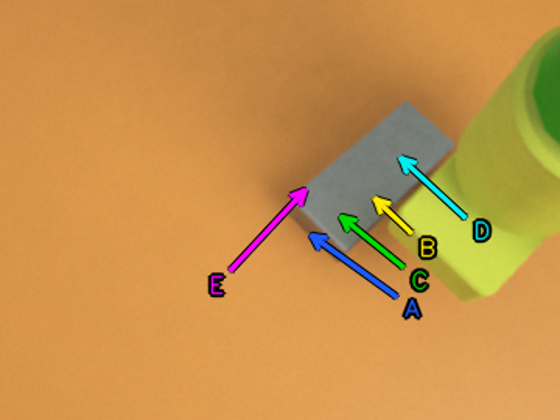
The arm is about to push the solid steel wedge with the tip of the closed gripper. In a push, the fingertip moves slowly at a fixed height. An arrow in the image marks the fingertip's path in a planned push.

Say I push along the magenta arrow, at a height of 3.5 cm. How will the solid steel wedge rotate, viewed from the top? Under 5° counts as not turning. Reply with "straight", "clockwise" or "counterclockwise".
clockwise
